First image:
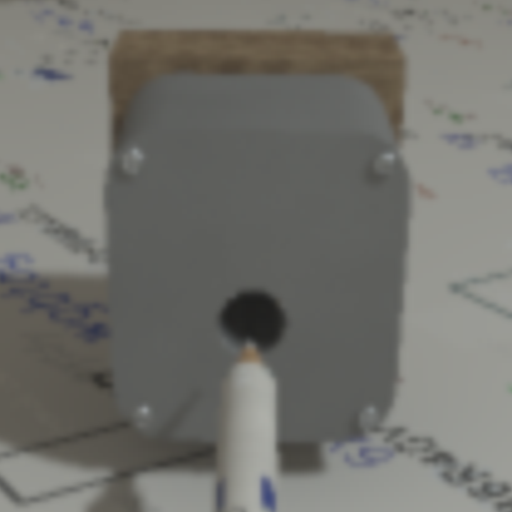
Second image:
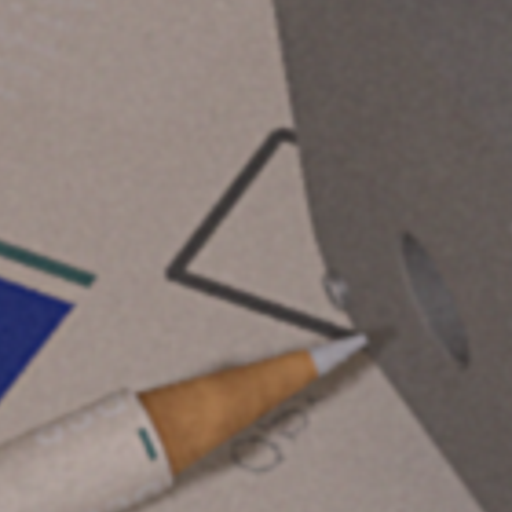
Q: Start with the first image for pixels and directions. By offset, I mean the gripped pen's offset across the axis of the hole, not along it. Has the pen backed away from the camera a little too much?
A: Yes
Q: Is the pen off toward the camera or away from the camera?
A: away from the camera
